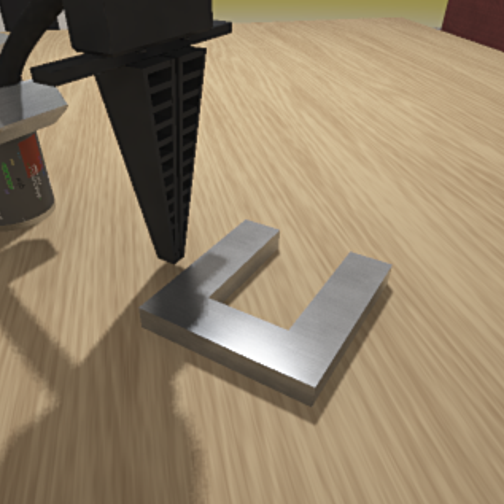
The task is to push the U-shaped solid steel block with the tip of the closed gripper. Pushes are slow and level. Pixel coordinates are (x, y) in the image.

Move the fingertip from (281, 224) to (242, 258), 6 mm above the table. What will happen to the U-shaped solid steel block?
It slides, and turns counterclockwise by about 15° (seen from above).
